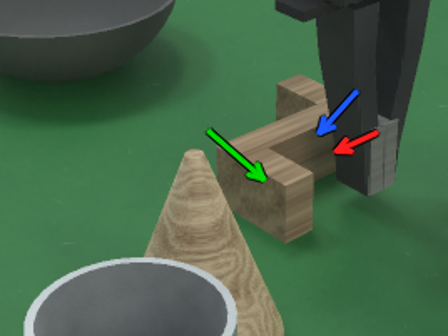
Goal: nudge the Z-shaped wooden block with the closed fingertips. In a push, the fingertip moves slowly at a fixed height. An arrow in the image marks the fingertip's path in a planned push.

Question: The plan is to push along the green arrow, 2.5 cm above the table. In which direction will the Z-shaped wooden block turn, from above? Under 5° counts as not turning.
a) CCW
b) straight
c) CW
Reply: a
